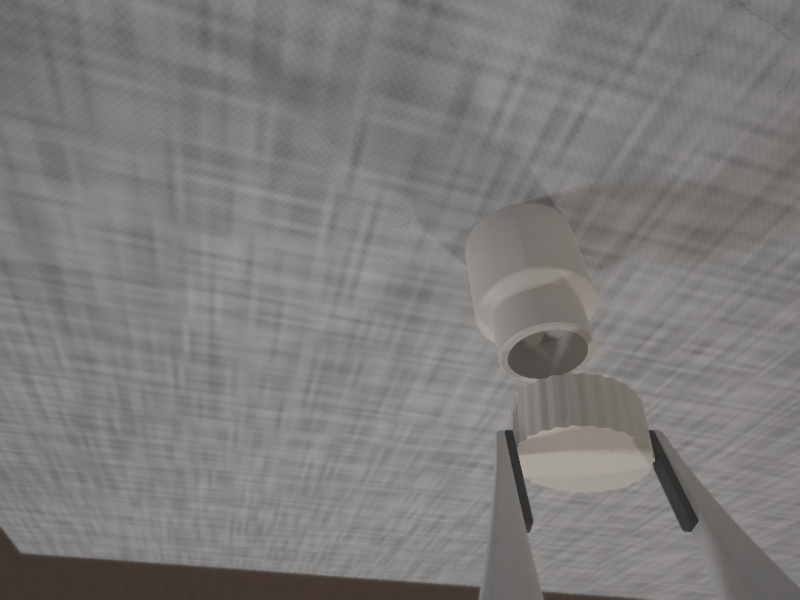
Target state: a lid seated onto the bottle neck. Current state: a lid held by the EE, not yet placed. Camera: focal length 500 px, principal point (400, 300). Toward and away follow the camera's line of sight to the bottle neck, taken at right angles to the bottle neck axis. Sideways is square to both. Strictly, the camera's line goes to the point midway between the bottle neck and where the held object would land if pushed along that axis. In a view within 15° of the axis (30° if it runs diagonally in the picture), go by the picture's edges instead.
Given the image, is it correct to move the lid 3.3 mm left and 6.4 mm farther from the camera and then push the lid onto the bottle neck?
No. That move goes the wrong way. Tilt the lid's tail end 8 degrees right and 4 degrees farther from the camera, pivoting on its leading end. Shift the lid 3.3 mm left and 6.4 mm closer to the camera. Then slide it straight on.
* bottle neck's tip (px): (547, 355)
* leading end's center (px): (574, 410)
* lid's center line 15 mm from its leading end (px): (580, 457)
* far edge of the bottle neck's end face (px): (554, 380)
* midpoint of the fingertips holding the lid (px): (577, 434)

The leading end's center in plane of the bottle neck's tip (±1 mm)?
no
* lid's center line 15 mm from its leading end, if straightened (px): (588, 458)
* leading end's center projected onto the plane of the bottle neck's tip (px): (561, 364)
